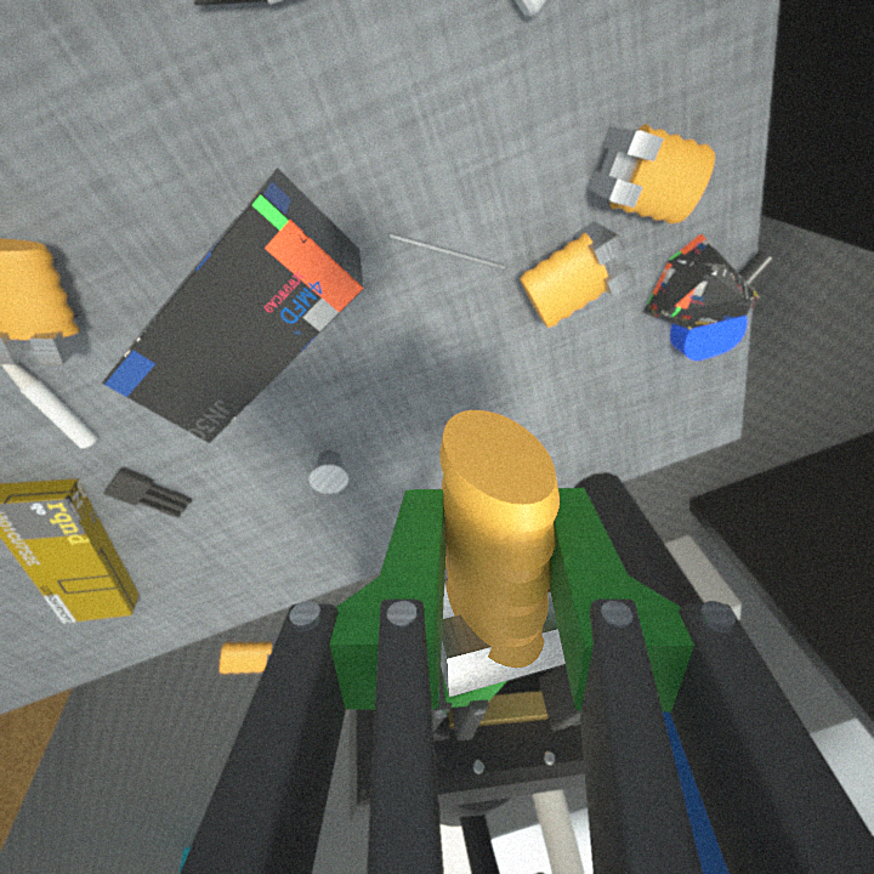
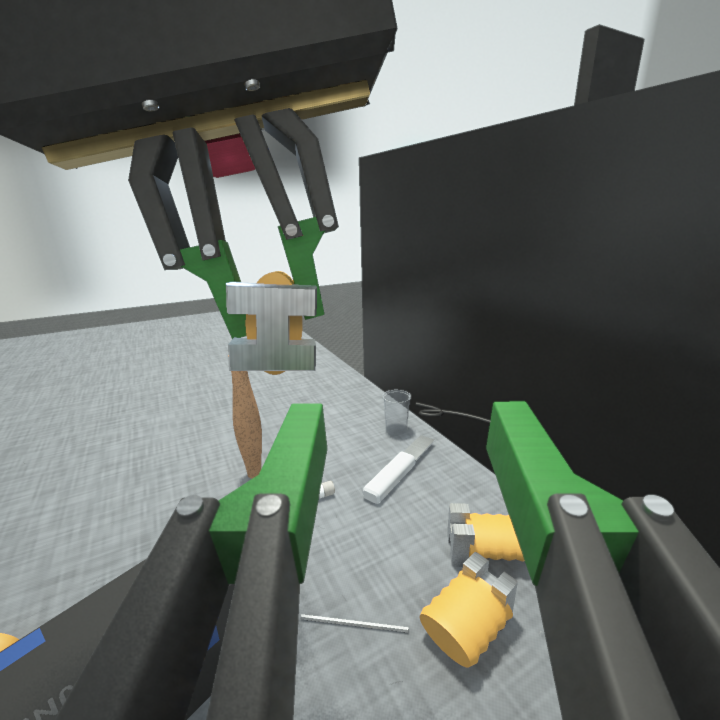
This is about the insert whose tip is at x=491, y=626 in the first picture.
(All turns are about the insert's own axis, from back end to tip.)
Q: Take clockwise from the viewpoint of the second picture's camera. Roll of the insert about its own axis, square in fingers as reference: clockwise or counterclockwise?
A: Clockwise
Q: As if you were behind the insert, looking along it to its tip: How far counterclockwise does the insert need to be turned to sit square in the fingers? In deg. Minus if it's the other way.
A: -16.9
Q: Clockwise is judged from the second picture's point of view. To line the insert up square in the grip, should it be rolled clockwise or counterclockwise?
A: Counterclockwise
